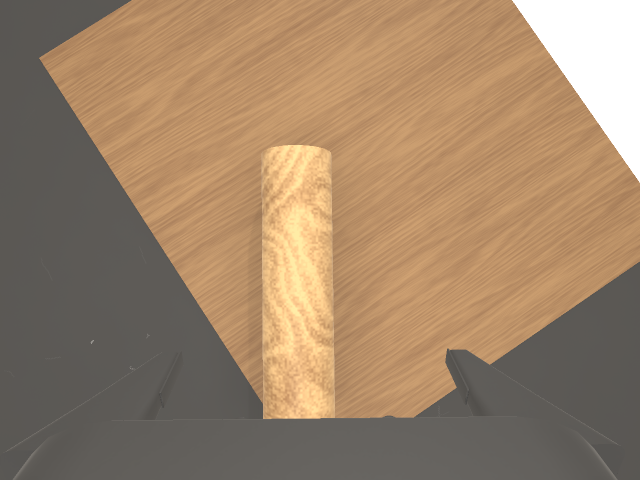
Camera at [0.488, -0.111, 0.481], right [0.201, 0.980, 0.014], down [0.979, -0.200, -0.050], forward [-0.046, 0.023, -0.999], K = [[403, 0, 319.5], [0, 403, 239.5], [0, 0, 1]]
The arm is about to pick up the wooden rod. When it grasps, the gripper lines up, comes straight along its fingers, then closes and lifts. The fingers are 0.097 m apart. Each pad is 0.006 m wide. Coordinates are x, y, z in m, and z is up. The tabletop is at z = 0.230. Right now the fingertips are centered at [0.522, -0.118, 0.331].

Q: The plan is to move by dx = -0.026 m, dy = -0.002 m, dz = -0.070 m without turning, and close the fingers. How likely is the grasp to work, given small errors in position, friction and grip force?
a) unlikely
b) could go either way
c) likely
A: b

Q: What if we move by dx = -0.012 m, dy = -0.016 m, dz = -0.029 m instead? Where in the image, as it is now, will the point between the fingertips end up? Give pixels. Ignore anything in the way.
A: [272, 321]

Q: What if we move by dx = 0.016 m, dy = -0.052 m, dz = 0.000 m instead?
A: [182, 430]

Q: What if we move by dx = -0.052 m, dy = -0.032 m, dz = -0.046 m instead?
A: [228, 241]

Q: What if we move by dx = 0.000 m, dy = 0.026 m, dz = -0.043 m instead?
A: [368, 323]

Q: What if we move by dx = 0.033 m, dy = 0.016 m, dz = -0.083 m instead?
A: [354, 373]

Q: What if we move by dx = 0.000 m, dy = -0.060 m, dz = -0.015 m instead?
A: [168, 378]

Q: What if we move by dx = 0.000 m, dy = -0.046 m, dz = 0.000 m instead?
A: [191, 382]
